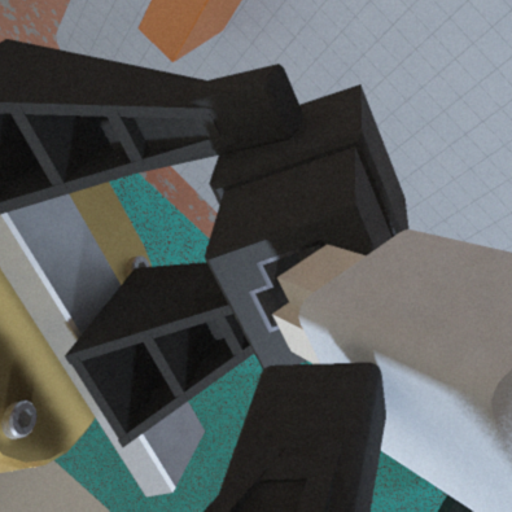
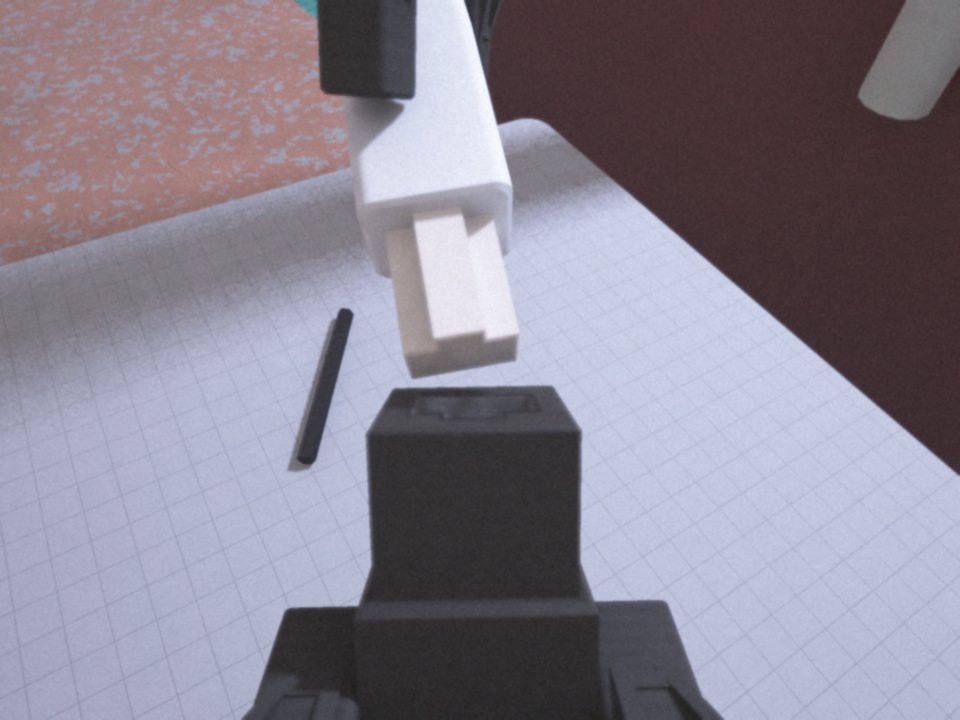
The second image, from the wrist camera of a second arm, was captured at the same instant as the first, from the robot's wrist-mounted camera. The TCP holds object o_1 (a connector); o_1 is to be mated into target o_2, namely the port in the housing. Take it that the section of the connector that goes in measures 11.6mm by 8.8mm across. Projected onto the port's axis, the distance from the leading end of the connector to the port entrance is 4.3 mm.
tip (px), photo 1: [322, 302]
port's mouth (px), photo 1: [309, 293]
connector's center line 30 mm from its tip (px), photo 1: [469, 364]
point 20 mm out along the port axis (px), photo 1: [299, 414]
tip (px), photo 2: [463, 358]
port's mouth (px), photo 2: [473, 403]
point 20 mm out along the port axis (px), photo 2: [470, 199]
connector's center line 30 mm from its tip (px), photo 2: [421, 135]
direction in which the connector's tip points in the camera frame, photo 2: [0.18, 0.90, -0.39]
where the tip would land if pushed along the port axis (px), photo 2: [464, 399]
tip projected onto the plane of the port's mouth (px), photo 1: [323, 281]
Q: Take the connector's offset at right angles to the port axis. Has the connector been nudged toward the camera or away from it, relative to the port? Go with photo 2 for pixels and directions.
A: Away from it
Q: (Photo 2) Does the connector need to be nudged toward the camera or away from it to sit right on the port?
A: Toward it
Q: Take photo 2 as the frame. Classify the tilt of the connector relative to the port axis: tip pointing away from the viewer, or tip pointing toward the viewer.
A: toward
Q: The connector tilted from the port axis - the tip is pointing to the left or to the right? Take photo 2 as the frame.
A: right
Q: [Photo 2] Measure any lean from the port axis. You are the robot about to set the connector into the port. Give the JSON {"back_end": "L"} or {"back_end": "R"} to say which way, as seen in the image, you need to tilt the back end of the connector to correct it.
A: {"back_end": "R"}
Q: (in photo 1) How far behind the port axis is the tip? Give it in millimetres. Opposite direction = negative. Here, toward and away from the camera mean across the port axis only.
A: -1.7
